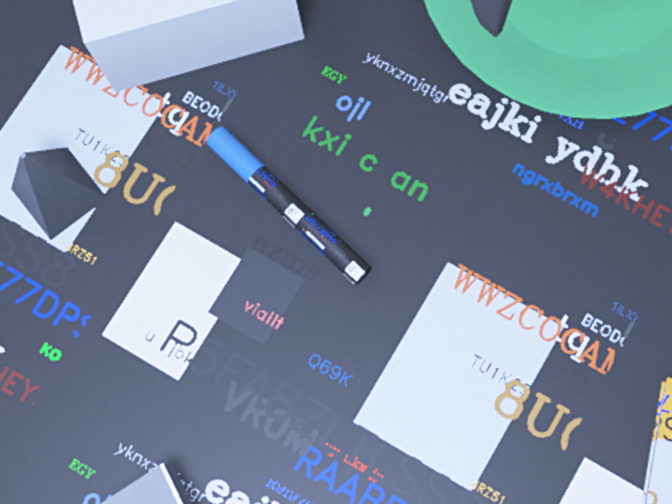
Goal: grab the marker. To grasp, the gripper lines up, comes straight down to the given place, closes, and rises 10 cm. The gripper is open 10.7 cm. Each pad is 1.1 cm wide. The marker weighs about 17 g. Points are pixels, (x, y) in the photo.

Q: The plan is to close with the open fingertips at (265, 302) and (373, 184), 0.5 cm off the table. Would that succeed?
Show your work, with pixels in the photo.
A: Way in: clear.
The fingers overlap it by 1.1 cm from their tips.
Width at the pads: 1.6 cm
Once gripped, the pads press on it about 5° from head-on.
Weight: about 17 g
Center of mass: (287, 204), 3.3 cm horizontally from the middle of where it's gripped
The pads can hold that.
Answer: Yes
